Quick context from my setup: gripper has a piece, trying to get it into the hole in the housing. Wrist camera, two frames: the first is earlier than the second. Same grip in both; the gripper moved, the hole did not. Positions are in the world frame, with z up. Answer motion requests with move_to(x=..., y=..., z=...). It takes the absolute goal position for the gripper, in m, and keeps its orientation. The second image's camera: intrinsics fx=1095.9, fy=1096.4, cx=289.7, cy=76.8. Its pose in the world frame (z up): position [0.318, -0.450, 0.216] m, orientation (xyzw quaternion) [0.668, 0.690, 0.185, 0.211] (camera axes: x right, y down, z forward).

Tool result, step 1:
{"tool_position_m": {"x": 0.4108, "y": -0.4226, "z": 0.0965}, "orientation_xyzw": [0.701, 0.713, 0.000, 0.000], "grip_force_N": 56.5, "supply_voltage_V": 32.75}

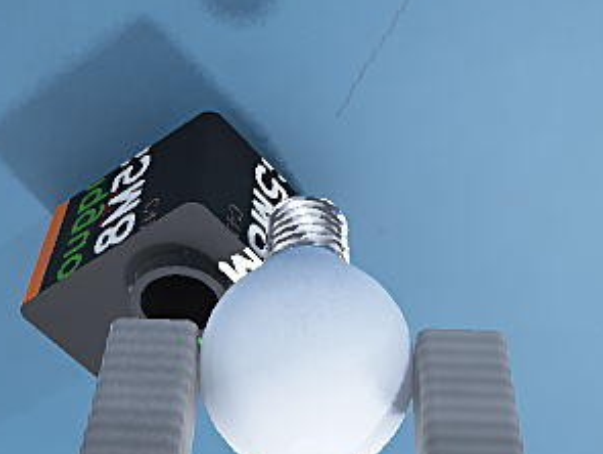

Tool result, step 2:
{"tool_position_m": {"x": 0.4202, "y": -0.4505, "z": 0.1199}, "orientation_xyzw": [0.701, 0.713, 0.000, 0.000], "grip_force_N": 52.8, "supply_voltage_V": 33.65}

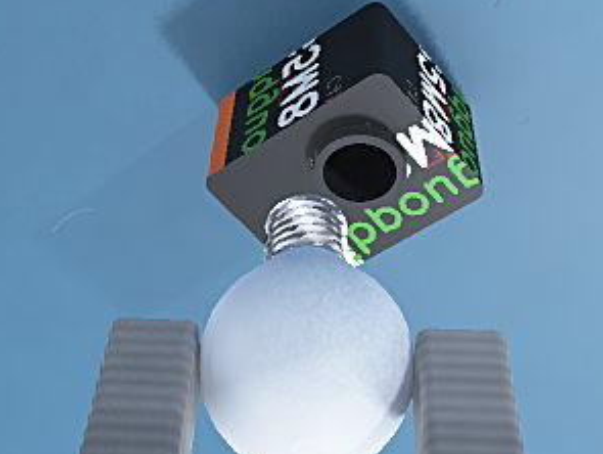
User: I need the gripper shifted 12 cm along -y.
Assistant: move_to(x=0.4202, y=-0.5705, z=0.1199)
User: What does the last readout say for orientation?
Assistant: [0.701, 0.713, 0.000, 0.000]
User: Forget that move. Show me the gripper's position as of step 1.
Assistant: {"x": 0.4108, "y": -0.4226, "z": 0.0965}
